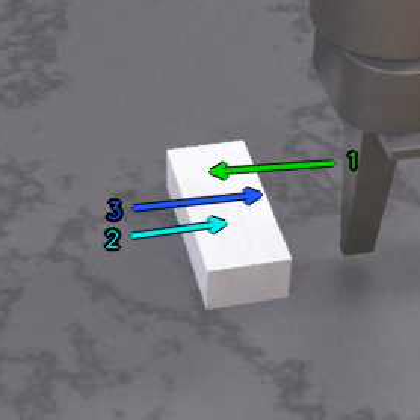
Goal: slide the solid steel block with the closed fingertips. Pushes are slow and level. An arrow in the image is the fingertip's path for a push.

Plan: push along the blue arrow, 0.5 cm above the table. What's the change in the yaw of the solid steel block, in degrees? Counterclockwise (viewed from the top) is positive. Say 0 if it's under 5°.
-50
